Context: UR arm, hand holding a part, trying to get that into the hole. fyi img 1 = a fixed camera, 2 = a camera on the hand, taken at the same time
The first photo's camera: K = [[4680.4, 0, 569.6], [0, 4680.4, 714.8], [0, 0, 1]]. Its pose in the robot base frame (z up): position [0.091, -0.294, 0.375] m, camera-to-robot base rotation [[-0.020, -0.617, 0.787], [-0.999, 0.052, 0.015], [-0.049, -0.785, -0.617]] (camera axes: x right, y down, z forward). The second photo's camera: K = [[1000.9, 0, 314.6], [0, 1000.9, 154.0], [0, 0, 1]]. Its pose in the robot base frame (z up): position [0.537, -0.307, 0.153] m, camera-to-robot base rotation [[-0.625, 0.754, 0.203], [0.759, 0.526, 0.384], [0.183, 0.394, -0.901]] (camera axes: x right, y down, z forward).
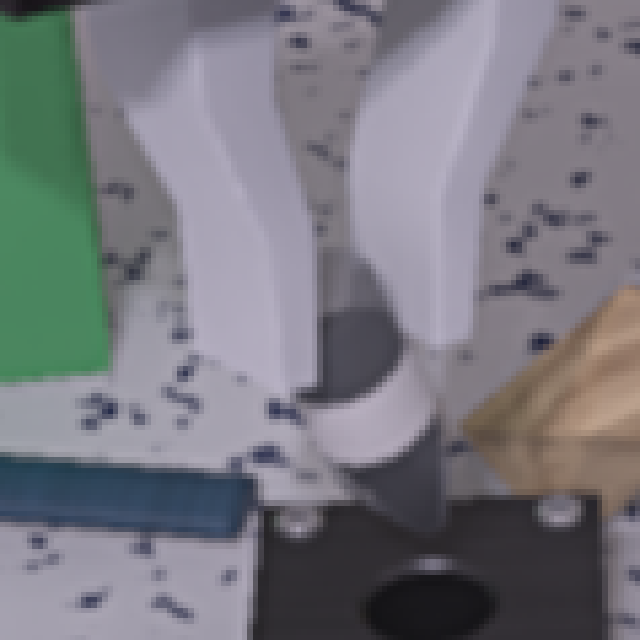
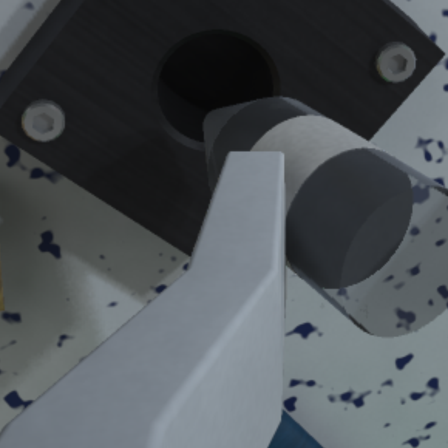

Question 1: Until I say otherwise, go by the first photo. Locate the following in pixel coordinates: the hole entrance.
(429, 602)
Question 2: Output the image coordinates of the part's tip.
(429, 522)
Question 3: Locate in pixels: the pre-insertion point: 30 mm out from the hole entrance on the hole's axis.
(412, 407)
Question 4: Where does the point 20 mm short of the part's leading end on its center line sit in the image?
(377, 421)
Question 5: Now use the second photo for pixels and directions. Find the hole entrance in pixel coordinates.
(216, 92)
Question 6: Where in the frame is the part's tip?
(216, 123)
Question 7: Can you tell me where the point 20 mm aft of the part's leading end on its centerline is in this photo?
(292, 177)
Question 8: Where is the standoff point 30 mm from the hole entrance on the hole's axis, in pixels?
(241, 181)
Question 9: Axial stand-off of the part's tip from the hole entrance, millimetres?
12.1 mm
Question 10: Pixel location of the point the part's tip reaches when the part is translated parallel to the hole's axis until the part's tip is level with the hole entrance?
(208, 92)
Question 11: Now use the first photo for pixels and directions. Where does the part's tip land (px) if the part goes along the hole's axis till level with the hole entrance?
(436, 599)
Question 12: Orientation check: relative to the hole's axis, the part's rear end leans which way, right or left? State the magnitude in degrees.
15° left
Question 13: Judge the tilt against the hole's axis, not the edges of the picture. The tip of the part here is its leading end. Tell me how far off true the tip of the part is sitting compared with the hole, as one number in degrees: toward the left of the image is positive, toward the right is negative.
-15°
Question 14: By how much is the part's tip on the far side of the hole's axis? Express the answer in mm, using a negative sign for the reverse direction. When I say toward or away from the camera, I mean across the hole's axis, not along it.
0.6
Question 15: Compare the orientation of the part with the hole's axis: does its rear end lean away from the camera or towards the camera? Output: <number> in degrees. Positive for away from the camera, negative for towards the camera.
-13
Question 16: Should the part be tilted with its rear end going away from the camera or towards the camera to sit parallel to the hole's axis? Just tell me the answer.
away
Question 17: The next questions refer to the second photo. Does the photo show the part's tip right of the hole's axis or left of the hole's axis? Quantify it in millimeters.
1.0 mm left
